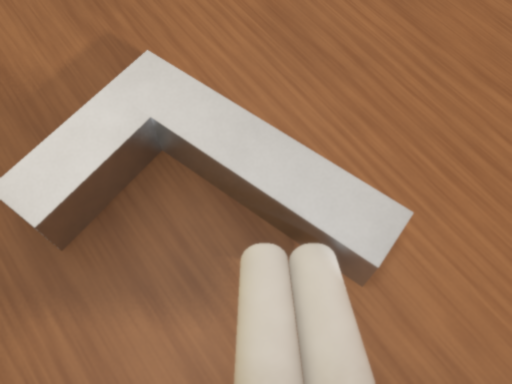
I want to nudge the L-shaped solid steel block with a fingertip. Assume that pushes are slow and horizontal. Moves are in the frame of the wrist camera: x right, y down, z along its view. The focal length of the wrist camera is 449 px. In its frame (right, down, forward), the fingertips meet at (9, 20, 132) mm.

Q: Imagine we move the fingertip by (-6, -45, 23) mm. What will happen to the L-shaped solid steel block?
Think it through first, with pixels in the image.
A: The push goes from (288, 261) to (267, 121).
In the image, it goes mostly up.
The center of mass is at (197, 163).
The push's line passes right of the center of mass.
Pushing up, right of the center of mass, turns it counterclockwise.
Answer: It slides, and turns counterclockwise by about 35° (seen from above).

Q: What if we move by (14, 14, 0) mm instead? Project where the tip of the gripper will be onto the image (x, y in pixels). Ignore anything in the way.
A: (334, 308)
